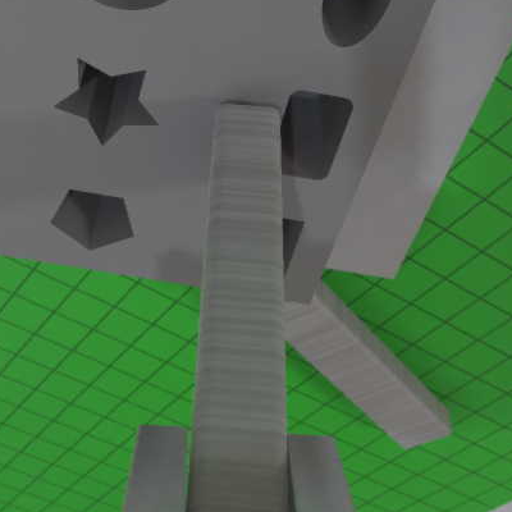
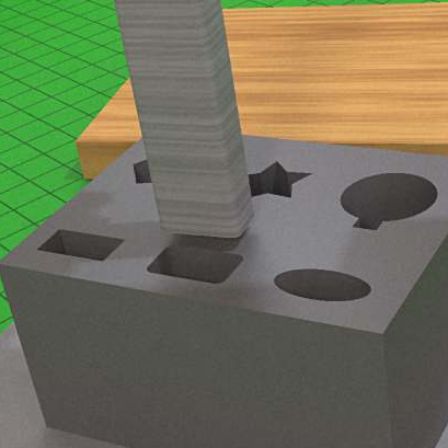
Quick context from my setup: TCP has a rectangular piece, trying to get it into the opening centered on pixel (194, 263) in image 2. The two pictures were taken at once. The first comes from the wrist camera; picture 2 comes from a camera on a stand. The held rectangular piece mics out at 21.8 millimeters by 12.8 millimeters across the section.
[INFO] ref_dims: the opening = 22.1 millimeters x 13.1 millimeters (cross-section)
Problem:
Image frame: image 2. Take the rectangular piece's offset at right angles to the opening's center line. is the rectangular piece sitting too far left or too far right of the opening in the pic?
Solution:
too far right
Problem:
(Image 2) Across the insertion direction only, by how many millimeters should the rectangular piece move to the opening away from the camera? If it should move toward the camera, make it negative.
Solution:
-12.5 mm
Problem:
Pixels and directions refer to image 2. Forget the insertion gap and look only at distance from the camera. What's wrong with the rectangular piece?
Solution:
Too far from the camera.
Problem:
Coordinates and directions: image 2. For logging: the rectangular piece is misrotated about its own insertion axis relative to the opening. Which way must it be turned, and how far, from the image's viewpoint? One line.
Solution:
clockwise 6 degrees
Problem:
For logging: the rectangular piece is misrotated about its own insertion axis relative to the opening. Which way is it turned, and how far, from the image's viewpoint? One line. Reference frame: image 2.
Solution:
counterclockwise 6 degrees
